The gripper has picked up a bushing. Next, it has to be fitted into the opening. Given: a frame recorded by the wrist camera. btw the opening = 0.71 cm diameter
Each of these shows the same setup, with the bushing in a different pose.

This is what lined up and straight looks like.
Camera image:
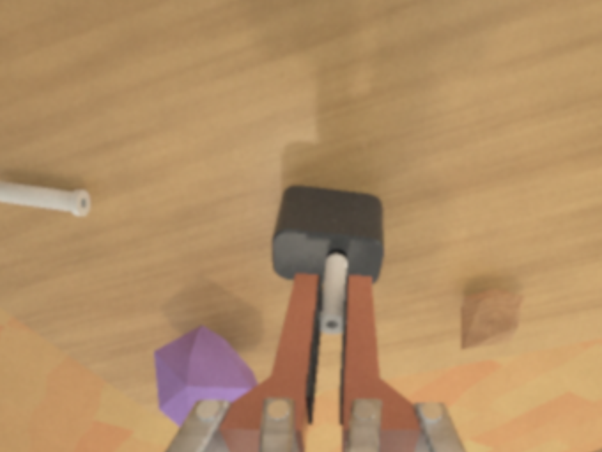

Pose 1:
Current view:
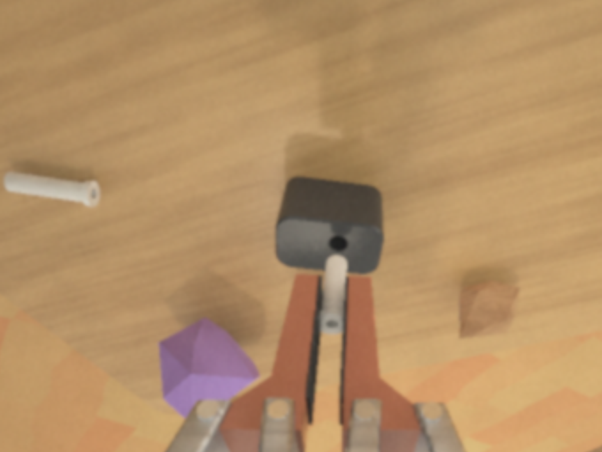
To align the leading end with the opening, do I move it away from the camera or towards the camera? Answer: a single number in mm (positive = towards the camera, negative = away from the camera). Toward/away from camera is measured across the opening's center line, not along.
0
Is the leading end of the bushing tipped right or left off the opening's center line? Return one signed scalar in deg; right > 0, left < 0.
0
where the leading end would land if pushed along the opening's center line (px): (338, 243)
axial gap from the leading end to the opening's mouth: 10 mm

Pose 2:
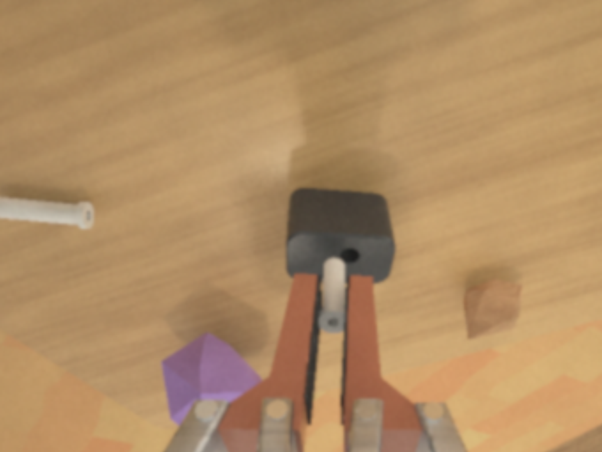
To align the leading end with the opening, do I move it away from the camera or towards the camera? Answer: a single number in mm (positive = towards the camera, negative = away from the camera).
0
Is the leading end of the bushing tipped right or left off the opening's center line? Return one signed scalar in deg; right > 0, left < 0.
1
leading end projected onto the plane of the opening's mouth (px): (333, 255)
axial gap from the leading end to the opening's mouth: 5 mm

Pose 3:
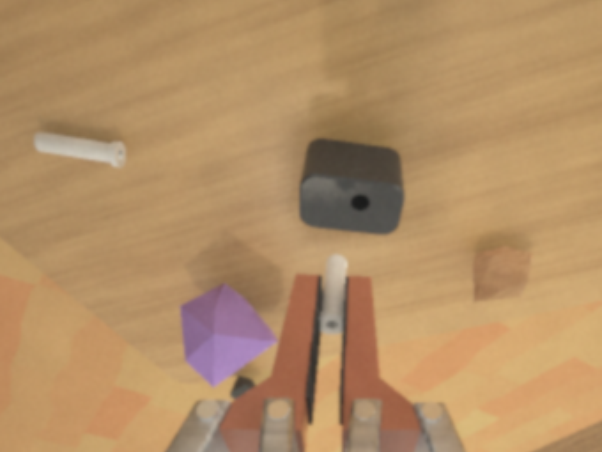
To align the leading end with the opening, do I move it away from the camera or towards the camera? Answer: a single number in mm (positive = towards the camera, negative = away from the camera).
8
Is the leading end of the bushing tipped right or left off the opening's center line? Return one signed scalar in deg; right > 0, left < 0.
0
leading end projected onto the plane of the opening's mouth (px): (339, 218)
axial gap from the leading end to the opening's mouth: 24 mm

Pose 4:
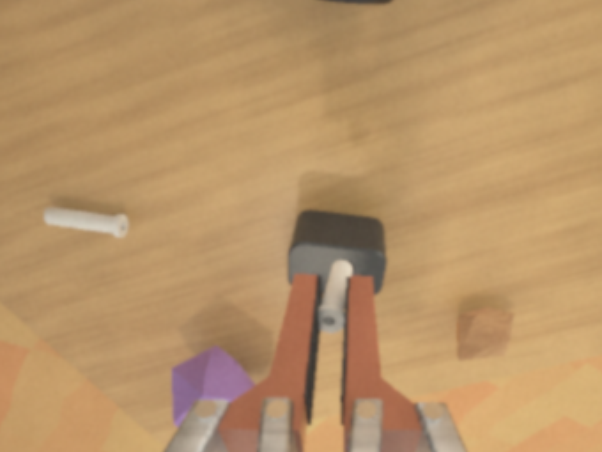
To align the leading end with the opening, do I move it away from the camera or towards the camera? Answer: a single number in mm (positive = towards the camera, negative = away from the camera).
-12
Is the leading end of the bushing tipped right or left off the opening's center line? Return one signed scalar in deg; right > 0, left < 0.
6
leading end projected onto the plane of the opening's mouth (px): (344, 241)
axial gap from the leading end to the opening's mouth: 17 mm

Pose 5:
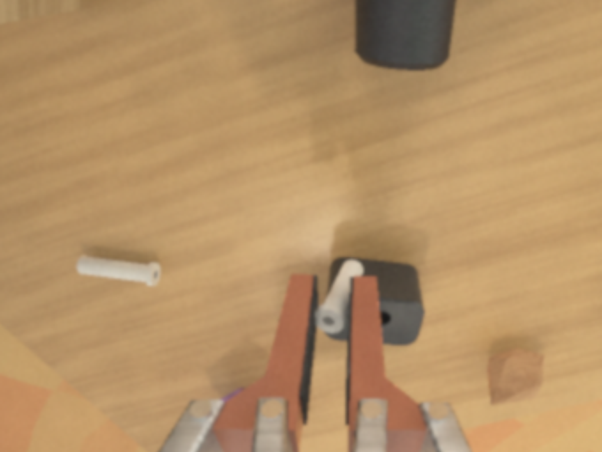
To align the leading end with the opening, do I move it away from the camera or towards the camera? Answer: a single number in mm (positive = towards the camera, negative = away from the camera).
-25
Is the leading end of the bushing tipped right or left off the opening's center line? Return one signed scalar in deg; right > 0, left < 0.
14
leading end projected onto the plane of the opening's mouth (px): (353, 263)
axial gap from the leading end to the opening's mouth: 3 mm

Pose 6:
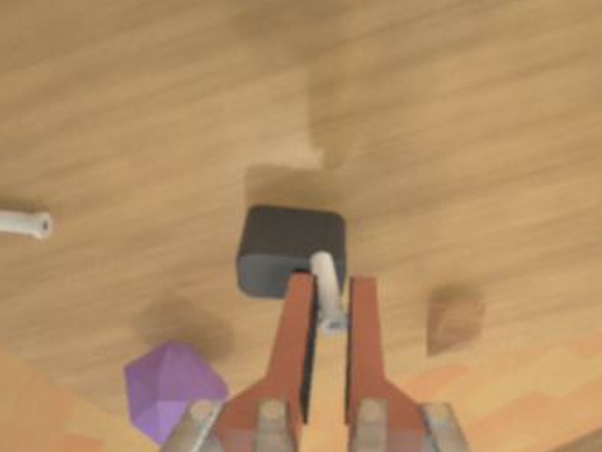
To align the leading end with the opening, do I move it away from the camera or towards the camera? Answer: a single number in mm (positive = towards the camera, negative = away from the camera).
-10
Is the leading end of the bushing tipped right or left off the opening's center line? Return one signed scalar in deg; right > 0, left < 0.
-10
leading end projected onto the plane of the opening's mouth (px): (321, 254)
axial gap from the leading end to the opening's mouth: 3 mm

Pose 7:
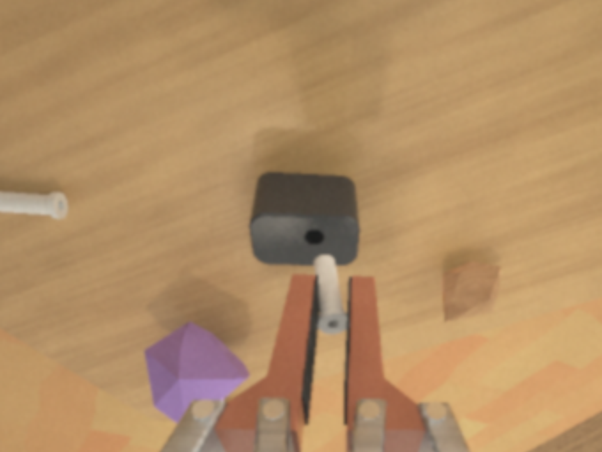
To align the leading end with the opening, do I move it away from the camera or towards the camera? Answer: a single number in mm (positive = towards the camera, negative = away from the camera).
1
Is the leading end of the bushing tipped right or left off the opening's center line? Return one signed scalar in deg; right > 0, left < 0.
-5
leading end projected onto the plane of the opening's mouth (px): (324, 239)
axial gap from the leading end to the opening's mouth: 12 mm
